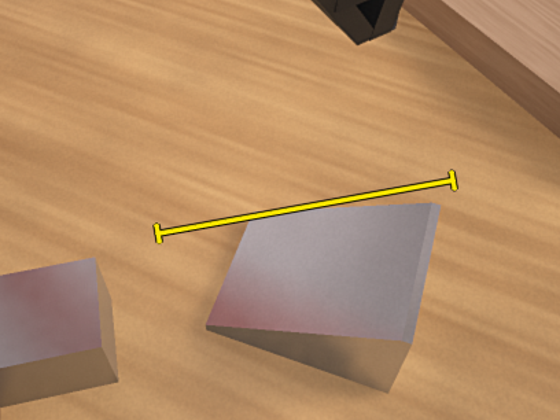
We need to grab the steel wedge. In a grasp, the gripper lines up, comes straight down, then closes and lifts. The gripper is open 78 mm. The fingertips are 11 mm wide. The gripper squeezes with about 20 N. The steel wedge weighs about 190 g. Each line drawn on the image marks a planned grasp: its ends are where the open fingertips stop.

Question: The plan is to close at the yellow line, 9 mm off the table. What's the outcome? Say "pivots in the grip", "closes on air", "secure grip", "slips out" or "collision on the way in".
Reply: slips out
